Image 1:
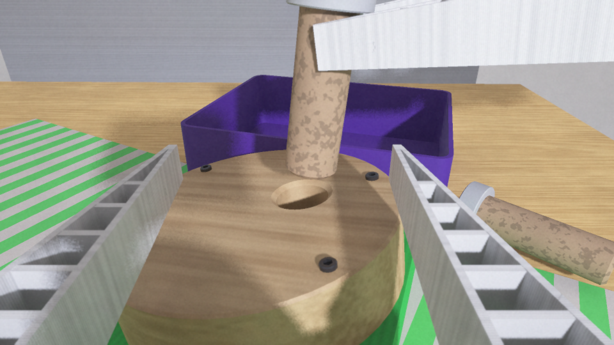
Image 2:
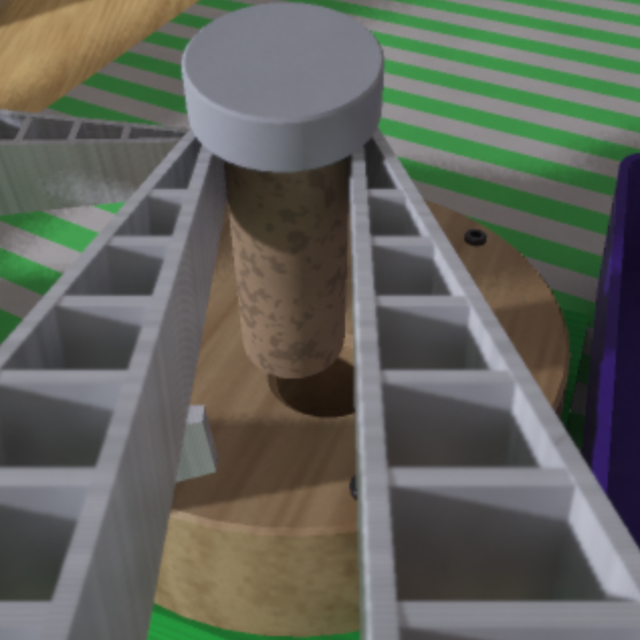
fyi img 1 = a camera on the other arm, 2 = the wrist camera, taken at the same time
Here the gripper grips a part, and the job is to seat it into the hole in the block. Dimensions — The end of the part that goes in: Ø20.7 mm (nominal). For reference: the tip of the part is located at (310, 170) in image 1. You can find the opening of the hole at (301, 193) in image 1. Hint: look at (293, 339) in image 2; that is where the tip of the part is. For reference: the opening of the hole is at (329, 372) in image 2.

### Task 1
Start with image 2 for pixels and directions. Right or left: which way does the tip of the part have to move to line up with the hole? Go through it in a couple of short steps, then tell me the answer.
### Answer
Tip at (293, 339), hole at (329, 372)
Gap along the axis ≈ 13.8 mm
Pushed straight in, it lands at (295, 390)
Its miss has a component of 33.8 px left
Scale that way ≈ 4.68 px/mm
Offset = 33.8 / 4.68 = 7.2 mm
So: right
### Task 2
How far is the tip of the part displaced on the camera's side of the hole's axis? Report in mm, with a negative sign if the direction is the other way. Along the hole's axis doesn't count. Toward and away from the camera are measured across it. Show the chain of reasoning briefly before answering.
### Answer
Image 2: tip at (293, 339), hole at (329, 372)
Image 1: tip at (310, 170), hole at (301, 193)
Let g be the gap along the axis, d the offset away from image 2's camera, and s the offset to the right in image 2
s ≈ -7.2 mm
In image 2 it looks 6.5 mm out along the axis: 0.74 g + 0.68 d + 0.02 s = 6.5
In image 1 it looks 4.9 mm across the axis (right is positive): -1.0 d + 0.05 s = 4.9
Solving: g = 13.8 mm, d = -5.3 mm
So: 5.3
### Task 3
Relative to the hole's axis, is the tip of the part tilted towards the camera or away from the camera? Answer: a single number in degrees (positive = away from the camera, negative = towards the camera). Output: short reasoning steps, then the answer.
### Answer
Tip at (293, 339)
50 mm back along its center line: (287, 158)
If it were straight, that would be at (287, 119)
The difference has a component of 31.9 px towards the camera
At about 2.72 px/mm, that's 31.9 / 2.72 = 11.7 mm
Its back end leans asin(11.7 / 50) = 14° that way, so its tip points away from the camera
So: 14
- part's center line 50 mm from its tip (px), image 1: (326, 40)
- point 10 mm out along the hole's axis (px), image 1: (298, 172)
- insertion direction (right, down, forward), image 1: [0.13, 0.90, 0.42]
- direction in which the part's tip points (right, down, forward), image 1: [-0.11, 0.90, 0.41]
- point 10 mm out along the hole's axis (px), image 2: (328, 336)
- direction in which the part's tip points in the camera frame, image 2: [-0.01, 0.73, 0.68]
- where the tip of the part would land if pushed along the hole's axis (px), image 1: (314, 200)
